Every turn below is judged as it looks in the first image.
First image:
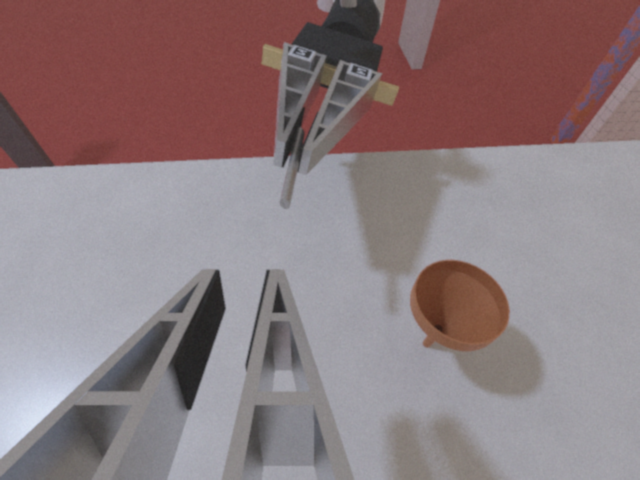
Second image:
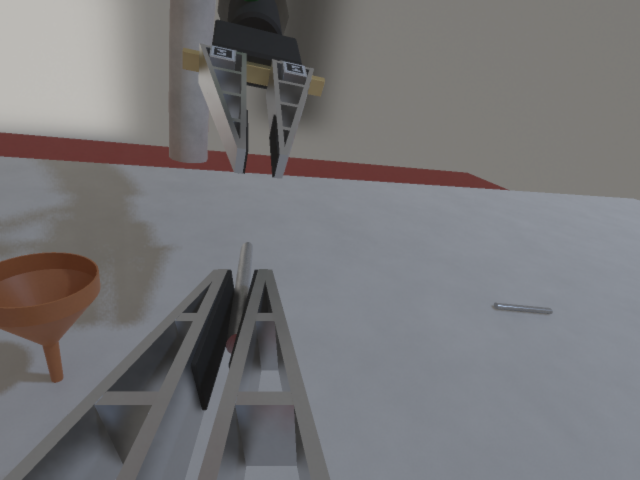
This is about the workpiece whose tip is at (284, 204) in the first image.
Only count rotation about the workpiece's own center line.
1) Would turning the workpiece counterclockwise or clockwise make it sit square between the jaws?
Clockwise
